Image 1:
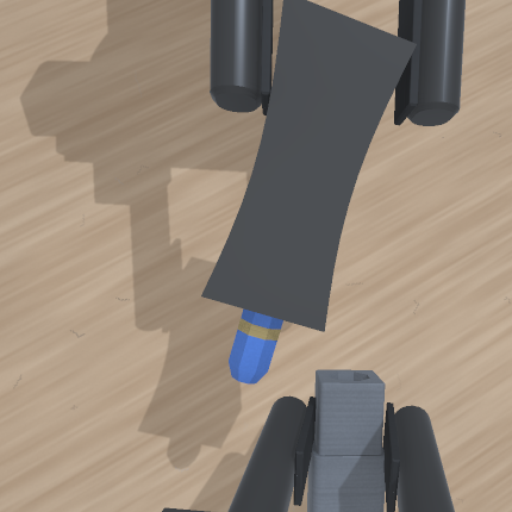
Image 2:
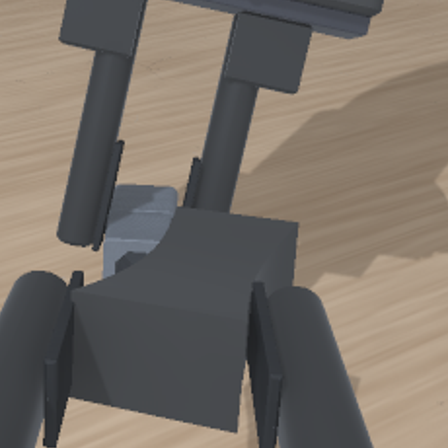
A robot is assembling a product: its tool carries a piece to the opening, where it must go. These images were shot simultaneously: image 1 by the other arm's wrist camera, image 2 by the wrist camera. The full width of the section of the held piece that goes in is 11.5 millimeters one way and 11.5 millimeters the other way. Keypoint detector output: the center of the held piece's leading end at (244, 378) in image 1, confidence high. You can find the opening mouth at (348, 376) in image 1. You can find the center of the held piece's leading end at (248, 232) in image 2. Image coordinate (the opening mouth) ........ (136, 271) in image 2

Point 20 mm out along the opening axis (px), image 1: (351, 315)
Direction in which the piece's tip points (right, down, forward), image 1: [-0.30, 0.94, 0.16]
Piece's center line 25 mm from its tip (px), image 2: (231, 255)
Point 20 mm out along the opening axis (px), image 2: (131, 301)
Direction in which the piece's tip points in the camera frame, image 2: [0.31, -0.15, 0.94]
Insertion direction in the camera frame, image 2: [0.06, -0.26, 0.96]
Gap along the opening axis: 2.5 mm
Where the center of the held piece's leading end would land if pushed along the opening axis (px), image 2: (247, 229)
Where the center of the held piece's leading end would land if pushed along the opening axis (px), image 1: (244, 387)
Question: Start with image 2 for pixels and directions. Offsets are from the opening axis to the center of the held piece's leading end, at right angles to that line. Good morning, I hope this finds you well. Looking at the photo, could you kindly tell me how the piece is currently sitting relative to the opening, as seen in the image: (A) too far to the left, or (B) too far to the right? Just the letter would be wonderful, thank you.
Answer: B
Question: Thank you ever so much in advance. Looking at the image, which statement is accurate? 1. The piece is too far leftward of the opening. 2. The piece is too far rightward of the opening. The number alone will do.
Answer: 2
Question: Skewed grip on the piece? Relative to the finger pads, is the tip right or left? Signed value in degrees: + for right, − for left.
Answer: 15
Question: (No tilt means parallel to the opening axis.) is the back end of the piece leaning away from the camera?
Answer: no
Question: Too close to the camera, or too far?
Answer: Too close.
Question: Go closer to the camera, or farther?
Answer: Farther.
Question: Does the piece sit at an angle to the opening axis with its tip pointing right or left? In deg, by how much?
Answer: 15 deg right
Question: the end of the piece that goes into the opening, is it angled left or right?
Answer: right
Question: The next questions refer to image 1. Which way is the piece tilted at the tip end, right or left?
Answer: Left
